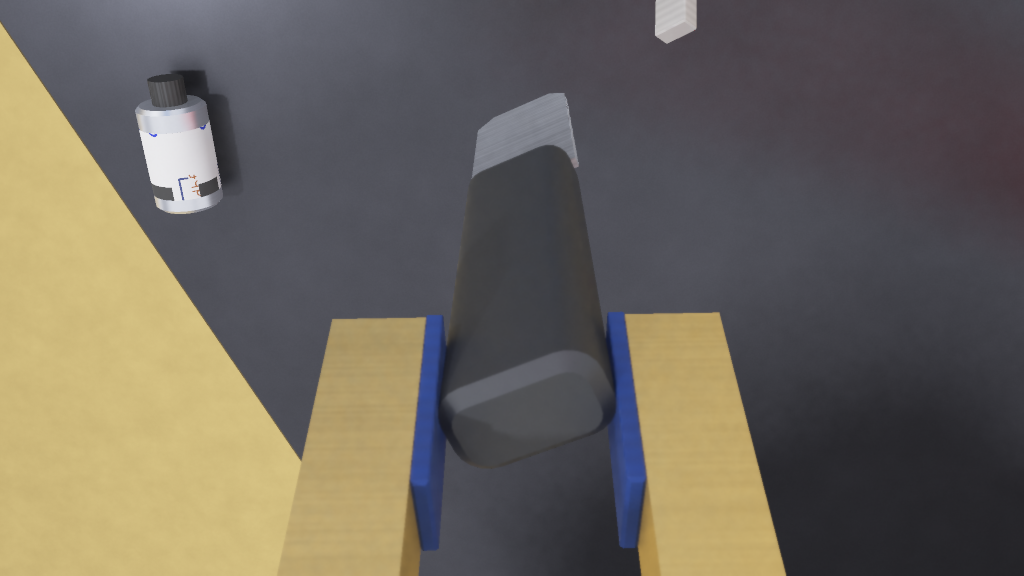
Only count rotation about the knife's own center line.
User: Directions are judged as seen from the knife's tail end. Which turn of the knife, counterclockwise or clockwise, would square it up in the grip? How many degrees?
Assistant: clockwise, 23 deg
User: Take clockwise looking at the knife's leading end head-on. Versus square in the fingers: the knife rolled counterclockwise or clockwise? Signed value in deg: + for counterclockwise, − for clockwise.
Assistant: -23
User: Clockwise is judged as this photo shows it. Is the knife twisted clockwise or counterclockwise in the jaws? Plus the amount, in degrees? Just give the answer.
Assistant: counterclockwise, 23 deg
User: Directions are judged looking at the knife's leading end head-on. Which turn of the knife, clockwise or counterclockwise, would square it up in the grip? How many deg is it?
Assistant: counterclockwise, 23 deg
